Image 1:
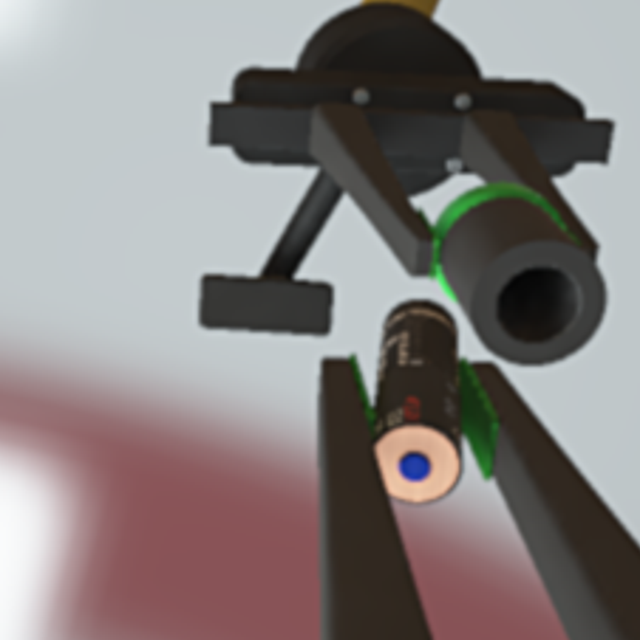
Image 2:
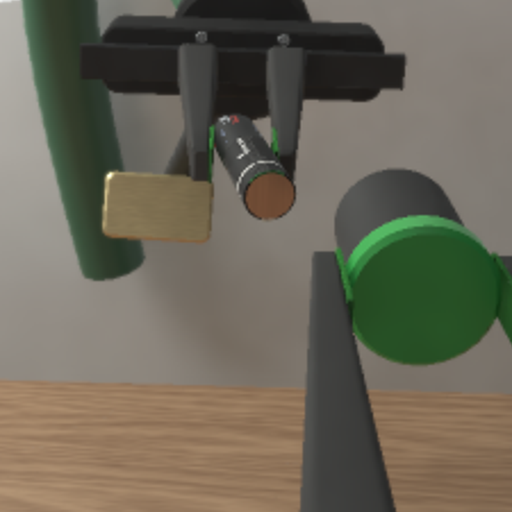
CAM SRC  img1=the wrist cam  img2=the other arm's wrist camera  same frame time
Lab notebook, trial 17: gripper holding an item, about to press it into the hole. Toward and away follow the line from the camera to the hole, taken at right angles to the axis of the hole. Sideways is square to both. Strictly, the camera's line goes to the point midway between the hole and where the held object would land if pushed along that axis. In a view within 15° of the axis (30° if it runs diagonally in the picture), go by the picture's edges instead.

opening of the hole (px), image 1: (538, 305)
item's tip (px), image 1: (419, 332)
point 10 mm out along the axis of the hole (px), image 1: (552, 323)
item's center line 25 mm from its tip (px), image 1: (417, 390)
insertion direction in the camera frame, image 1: [0.00, -0.35, 0.94]
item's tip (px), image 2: (270, 196)
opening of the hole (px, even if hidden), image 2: (393, 224)
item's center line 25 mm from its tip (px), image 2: (250, 163)
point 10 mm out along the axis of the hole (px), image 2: (387, 208)
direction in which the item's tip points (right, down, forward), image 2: [0.18, 0.34, -0.92]
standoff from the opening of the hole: 21 mm
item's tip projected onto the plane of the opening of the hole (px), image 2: (272, 227)
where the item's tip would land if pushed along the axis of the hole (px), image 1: (401, 291)
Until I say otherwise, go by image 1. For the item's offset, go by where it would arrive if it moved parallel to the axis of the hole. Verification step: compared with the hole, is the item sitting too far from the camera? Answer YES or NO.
NO
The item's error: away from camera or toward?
Toward the camera.
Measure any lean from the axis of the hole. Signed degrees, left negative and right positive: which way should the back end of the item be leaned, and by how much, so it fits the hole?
+10°
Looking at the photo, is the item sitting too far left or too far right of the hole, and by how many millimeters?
Too far left, 23 mm
